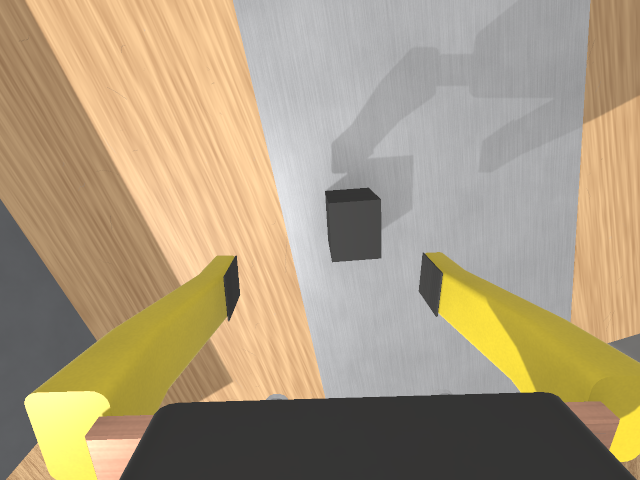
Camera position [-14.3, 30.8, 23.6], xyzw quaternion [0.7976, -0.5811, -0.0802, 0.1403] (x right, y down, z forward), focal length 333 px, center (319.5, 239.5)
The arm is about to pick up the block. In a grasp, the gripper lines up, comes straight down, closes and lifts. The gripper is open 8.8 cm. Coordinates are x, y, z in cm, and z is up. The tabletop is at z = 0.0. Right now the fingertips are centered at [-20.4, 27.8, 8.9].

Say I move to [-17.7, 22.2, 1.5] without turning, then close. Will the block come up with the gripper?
No

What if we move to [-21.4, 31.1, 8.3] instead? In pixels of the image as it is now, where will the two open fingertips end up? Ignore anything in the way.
[168, 269] and [346, 266]

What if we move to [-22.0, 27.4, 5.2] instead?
[251, 274] and [396, 272]
